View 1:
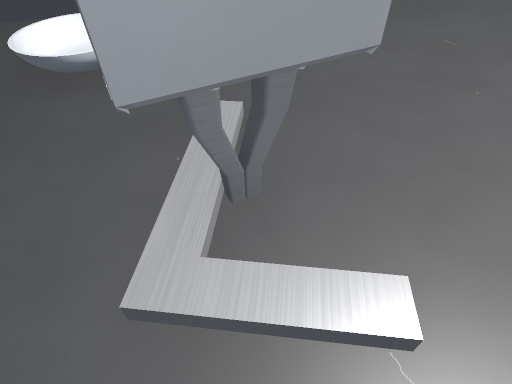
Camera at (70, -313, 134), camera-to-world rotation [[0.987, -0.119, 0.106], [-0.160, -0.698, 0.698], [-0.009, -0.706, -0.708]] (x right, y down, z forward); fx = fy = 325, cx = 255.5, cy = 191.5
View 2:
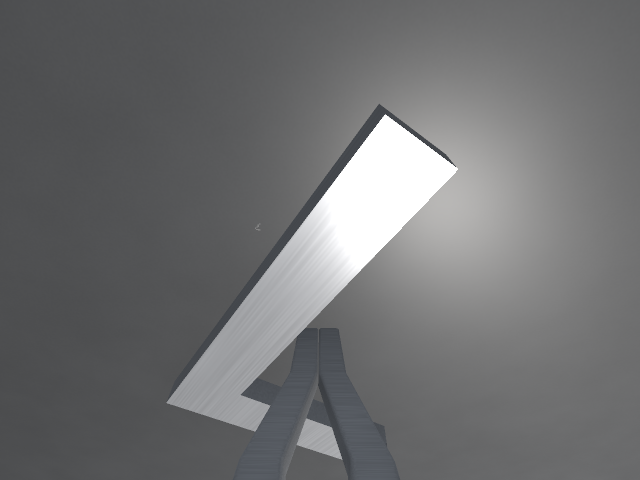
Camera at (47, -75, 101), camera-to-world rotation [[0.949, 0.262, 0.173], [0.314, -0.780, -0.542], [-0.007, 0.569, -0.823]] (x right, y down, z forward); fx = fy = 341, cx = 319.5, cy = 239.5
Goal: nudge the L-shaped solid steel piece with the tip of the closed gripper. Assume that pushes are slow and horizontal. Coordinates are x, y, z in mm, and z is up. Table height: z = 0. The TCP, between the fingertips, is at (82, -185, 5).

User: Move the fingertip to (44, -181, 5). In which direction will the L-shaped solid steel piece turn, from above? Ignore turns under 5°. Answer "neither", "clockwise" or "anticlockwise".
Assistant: anticlockwise

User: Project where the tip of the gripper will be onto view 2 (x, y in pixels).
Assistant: (230, 309)

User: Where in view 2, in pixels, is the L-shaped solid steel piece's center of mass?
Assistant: (288, 356)

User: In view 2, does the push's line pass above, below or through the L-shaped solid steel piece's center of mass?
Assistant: Above it

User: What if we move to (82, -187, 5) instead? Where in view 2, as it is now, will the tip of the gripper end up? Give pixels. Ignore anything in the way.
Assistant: (317, 338)

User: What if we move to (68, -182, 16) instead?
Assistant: (285, 346)

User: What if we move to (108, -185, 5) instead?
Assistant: (376, 349)
